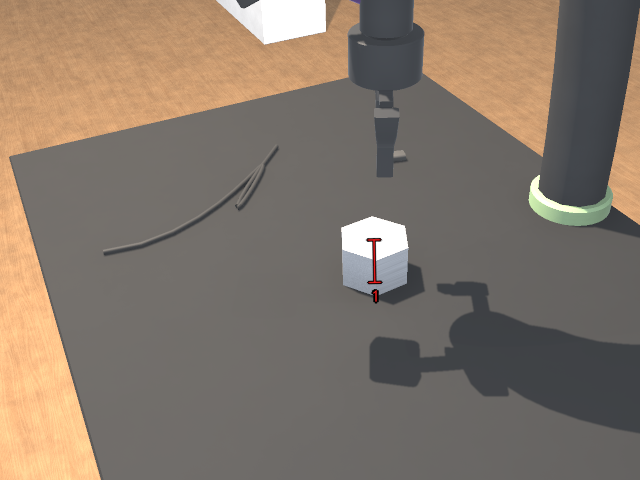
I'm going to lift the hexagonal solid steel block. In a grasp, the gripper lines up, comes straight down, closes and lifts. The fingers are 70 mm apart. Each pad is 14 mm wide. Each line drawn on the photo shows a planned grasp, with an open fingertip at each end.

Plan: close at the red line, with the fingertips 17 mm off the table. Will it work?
No

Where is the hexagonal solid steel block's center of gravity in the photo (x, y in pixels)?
(374, 255)
